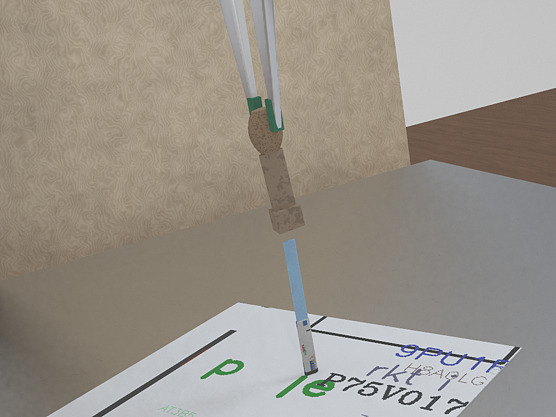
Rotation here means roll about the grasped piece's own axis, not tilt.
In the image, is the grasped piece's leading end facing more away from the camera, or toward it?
Away
